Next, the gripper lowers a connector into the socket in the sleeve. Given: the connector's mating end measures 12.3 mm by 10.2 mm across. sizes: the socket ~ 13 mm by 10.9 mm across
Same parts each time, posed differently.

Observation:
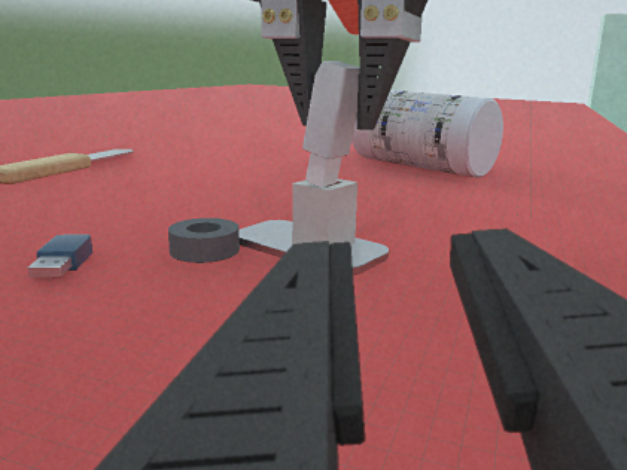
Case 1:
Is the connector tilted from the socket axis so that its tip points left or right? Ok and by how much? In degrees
Left, 9°
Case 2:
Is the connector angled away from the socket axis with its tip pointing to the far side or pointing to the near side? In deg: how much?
Far side, 7°
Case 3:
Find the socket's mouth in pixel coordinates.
(325, 182)
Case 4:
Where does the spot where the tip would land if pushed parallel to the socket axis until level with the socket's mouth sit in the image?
(319, 184)

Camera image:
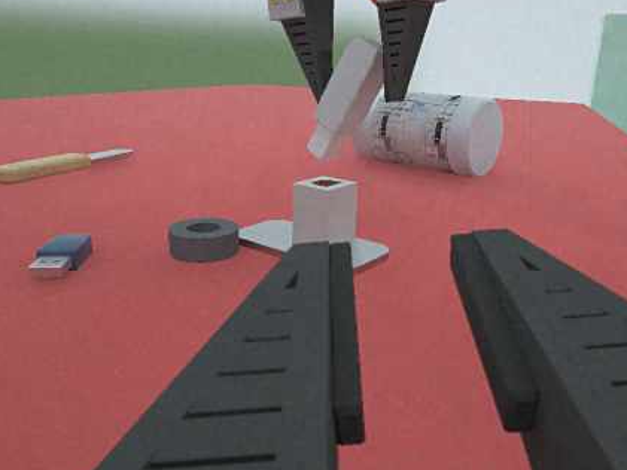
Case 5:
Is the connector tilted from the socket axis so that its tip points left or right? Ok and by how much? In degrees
Left, 24°
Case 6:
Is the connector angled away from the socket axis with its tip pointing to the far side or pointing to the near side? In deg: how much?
Far side, 14°
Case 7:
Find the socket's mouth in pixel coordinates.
(325, 182)
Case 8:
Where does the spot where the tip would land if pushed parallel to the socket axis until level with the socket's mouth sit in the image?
(319, 184)

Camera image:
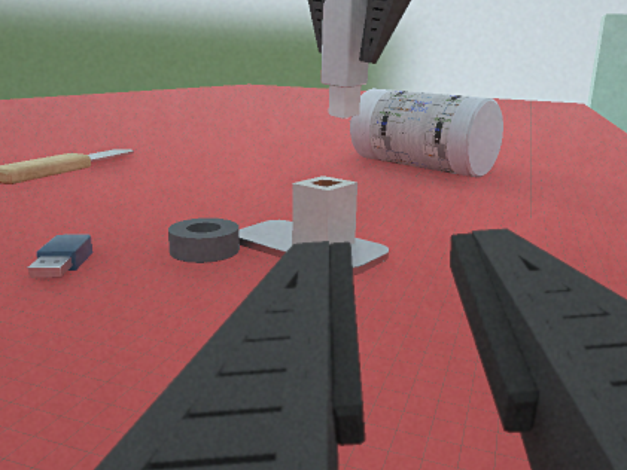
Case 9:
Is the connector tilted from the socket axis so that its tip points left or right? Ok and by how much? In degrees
Left, 1°
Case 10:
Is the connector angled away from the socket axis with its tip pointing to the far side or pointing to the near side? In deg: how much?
Far side, 7°
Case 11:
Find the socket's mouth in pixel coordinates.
(325, 182)
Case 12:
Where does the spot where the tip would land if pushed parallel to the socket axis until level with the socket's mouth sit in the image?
(340, 178)

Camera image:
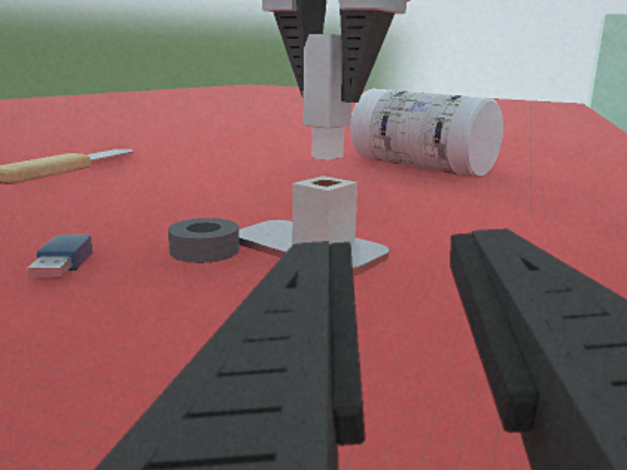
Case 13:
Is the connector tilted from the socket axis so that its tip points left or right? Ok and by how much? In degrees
0°
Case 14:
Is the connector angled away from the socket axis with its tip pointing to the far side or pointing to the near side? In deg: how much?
0°
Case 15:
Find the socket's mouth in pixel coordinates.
(325, 182)
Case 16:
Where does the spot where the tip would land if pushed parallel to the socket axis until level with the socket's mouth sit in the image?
(325, 182)
